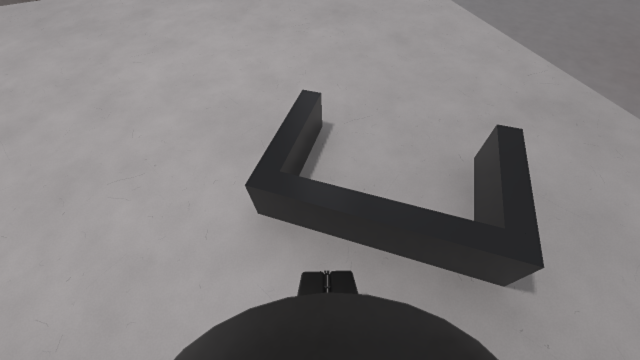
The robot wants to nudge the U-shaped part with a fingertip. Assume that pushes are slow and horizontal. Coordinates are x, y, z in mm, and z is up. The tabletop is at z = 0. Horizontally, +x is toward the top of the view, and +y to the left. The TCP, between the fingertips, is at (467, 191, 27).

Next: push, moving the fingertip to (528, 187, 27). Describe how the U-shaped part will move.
It slides, and turns clockwise by about 15° (seen from above).

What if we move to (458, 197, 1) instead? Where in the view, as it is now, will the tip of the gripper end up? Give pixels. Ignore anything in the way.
(315, 312)

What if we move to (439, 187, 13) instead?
(336, 354)

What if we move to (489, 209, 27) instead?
(292, 239)

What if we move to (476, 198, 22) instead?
(313, 268)

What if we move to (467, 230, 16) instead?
(250, 289)

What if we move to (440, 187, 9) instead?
(335, 350)
